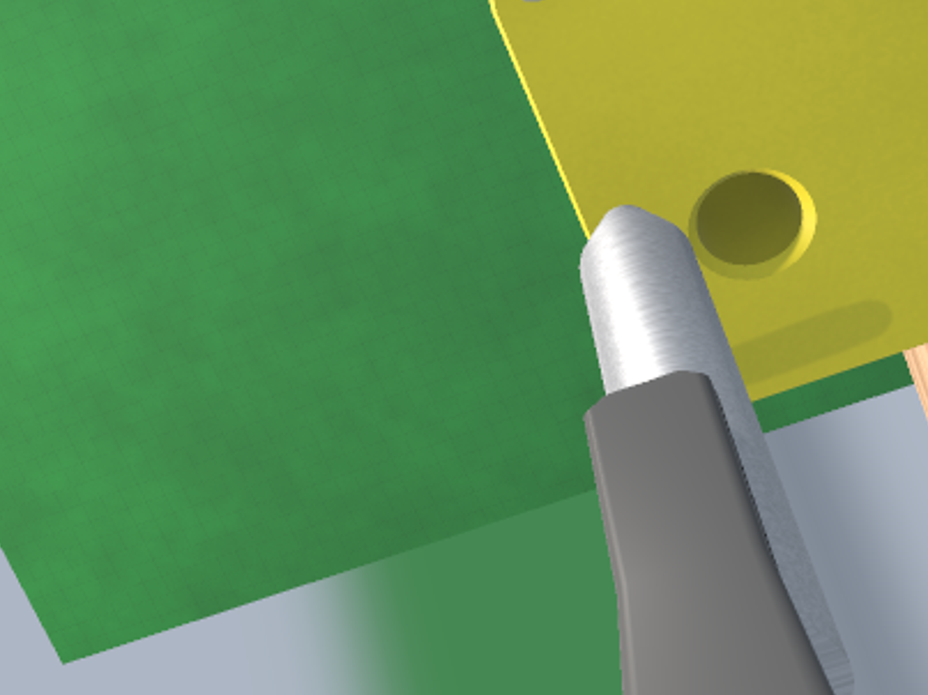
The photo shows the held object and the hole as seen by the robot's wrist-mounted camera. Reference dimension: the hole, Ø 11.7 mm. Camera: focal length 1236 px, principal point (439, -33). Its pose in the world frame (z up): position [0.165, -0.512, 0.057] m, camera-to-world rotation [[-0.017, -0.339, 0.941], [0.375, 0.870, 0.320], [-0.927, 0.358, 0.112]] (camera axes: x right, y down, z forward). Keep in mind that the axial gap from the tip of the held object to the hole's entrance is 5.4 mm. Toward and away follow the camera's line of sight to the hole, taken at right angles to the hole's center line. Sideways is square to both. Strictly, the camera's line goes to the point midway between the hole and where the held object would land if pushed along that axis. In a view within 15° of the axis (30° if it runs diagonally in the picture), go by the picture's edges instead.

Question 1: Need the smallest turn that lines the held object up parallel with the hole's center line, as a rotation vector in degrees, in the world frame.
[0, 0, 0]
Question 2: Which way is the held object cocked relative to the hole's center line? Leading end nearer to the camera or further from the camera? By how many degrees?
0°
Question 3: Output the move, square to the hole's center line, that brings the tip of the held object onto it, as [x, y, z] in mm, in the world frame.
[0.0, 8.5, -12.5]
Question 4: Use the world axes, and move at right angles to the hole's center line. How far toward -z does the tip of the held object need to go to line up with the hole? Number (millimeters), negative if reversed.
+12.5
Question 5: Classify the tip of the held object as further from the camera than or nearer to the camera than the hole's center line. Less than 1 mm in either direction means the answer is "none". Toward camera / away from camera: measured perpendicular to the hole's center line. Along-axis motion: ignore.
nearer
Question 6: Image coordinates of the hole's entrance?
(751, 225)
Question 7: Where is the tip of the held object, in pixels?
(626, 227)
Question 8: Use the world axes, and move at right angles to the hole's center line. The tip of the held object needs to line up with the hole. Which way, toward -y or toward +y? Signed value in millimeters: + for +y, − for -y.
+8.5
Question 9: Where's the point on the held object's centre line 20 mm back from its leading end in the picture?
(661, 348)
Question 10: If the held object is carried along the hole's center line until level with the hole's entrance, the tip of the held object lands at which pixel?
(618, 201)
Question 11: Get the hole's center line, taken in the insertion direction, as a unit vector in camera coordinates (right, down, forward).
[-0.02, -0.34, 0.94]
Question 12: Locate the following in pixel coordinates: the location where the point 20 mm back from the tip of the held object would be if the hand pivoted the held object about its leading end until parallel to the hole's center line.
(661, 348)
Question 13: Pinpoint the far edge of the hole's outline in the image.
(767, 267)
